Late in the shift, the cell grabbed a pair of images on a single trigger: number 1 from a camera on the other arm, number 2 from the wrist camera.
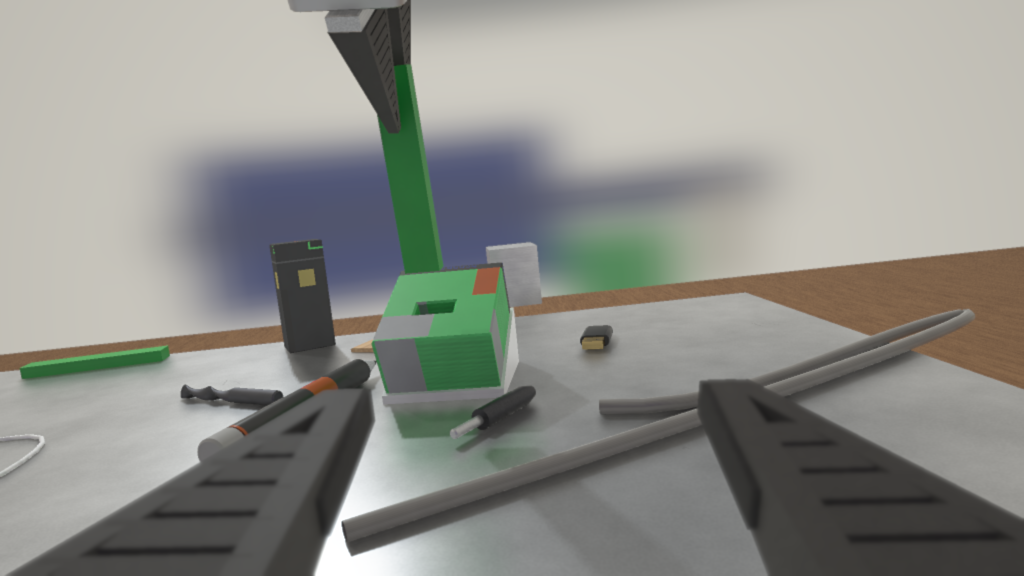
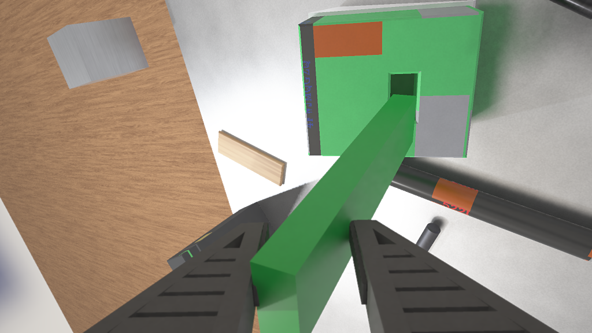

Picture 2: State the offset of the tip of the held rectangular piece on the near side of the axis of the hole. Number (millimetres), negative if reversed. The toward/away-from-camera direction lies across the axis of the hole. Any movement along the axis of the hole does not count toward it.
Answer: -1.0
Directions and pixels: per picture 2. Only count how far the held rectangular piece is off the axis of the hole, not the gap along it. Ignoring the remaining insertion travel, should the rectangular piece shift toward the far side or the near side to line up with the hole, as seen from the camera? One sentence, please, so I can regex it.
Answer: It should shift toward the near side.
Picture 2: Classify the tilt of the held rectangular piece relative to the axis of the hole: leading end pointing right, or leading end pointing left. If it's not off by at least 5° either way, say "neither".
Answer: right
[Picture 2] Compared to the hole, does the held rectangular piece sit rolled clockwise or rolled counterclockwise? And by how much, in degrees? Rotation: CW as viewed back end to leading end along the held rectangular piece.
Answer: clockwise, 2.0°
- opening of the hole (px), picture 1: (434, 307)
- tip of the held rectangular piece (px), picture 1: (424, 270)
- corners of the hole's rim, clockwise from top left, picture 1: (417, 303), (455, 300), (452, 311), (413, 314)
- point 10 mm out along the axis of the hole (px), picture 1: (430, 289)
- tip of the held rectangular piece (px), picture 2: (403, 118)
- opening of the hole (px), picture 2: (403, 98)
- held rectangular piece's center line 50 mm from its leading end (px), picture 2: (358, 185)
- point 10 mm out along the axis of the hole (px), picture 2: (404, 106)
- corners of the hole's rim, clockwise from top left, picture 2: (390, 74), (418, 73), (415, 121), (389, 121)
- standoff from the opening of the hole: 20.8 mm
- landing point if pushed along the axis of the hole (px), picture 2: (401, 101)
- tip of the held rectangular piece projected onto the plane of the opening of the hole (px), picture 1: (432, 306)
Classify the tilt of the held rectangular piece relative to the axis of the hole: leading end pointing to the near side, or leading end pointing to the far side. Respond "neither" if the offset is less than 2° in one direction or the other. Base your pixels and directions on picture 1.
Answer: near side
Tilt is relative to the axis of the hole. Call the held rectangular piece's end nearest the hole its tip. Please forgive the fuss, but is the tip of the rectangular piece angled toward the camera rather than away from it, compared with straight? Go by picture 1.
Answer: Yes
